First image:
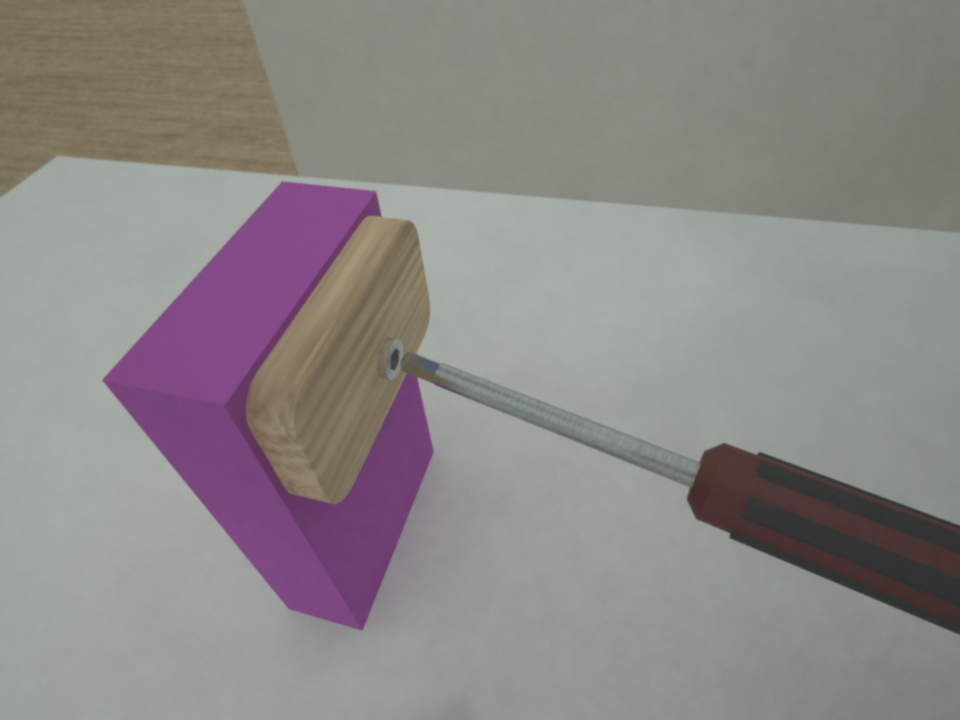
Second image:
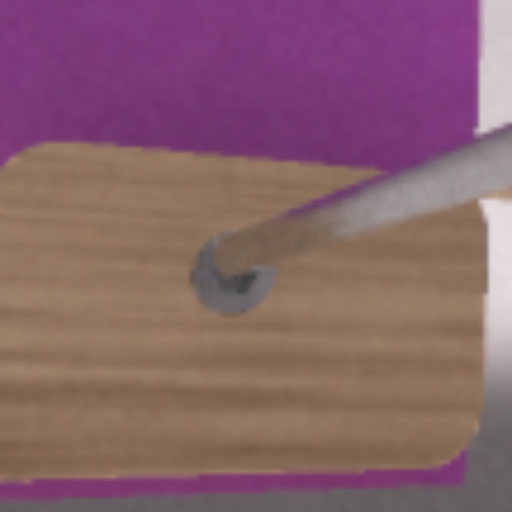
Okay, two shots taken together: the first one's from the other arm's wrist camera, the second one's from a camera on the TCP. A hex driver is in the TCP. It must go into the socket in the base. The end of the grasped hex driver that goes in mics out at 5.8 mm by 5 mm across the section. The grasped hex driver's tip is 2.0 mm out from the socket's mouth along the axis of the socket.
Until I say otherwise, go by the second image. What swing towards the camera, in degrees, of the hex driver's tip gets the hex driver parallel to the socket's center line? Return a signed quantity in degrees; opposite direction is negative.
-11
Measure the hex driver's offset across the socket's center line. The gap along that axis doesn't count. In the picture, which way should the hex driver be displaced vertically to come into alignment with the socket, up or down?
Down
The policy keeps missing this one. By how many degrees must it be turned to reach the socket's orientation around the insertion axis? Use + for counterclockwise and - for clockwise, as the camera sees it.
-13°
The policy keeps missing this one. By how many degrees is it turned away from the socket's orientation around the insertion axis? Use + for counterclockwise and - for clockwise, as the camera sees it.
13°
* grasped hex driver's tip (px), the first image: (405, 360)
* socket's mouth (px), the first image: (394, 359)
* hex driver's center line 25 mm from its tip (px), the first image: (494, 396)
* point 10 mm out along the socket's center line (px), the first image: (433, 365)
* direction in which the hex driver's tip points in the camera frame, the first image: [-0.88, -0.33, 0.33]
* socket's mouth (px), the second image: (236, 271)
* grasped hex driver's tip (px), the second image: (231, 257)
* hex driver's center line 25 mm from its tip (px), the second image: (333, 219)
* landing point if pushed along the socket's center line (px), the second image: (227, 259)
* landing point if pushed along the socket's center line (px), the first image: (397, 359)
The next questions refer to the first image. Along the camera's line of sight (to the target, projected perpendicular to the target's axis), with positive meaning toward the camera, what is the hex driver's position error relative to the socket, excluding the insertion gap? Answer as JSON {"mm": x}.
{"mm": -1.9}
